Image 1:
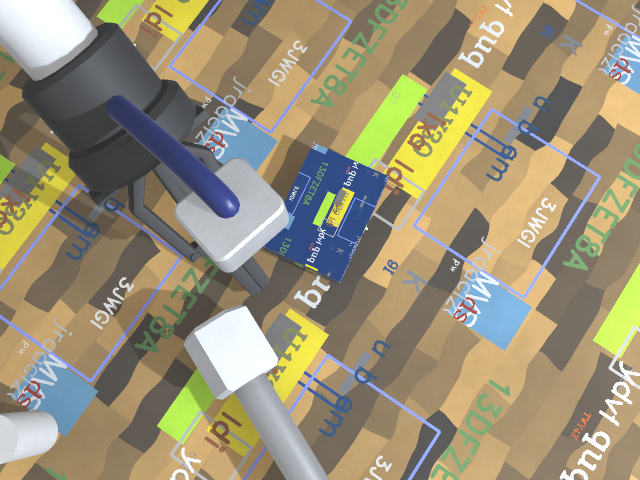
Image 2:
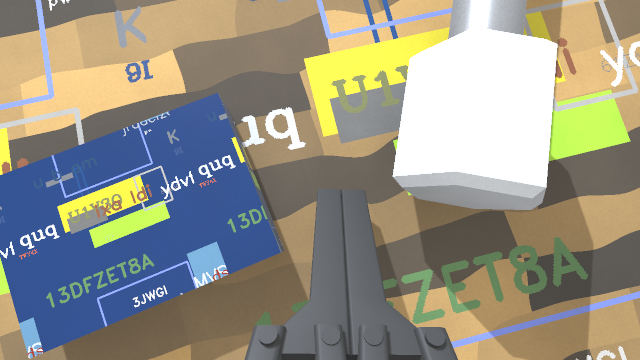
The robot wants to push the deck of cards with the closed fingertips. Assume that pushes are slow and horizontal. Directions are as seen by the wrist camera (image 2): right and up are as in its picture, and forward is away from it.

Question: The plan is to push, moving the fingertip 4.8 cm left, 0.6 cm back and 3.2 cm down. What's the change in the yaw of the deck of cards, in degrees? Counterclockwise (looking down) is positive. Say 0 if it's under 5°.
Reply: -37
